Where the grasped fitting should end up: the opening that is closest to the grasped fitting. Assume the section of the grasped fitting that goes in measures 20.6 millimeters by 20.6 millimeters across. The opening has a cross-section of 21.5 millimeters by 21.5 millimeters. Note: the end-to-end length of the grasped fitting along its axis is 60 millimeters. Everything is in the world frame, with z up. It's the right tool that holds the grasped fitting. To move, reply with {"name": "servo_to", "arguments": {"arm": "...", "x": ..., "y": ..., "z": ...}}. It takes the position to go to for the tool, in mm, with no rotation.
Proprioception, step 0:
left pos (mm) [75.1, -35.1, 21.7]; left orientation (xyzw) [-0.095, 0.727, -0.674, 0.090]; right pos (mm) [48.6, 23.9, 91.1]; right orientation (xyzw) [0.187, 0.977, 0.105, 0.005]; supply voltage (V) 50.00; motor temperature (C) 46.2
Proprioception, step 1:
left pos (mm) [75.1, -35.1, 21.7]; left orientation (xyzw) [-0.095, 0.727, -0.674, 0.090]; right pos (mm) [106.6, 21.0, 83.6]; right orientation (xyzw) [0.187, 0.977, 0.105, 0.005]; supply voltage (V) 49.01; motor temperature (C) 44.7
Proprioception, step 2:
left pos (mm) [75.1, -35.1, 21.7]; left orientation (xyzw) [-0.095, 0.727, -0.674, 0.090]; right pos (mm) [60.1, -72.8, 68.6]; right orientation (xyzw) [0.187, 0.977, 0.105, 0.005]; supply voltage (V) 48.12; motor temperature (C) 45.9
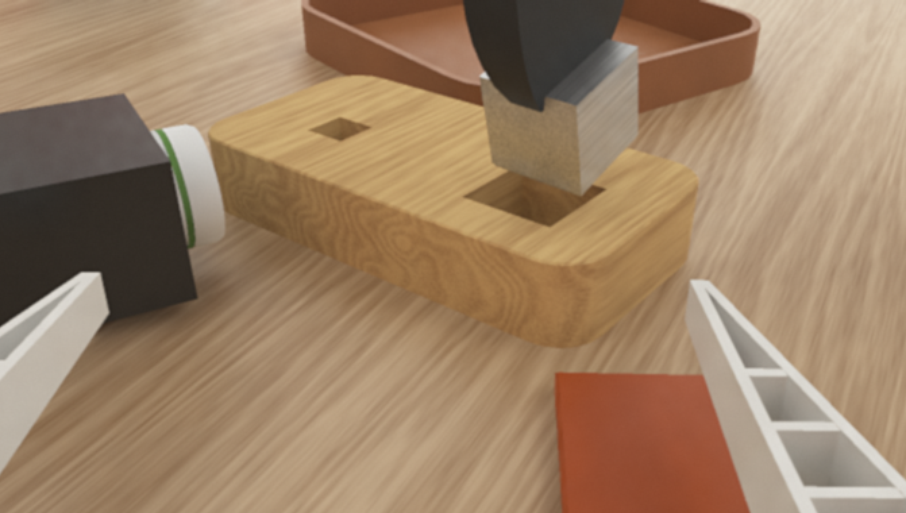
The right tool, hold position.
{"name": "servo_to", "arguments": {"arm": "right", "x": 60.1, "y": -72.8, "z": 68.6}}

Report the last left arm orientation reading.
[-0.095, 0.727, -0.674, 0.090]

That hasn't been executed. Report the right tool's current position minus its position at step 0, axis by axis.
[11.5, -96.7, -22.5]

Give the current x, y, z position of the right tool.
[60.1, -72.8, 68.6]
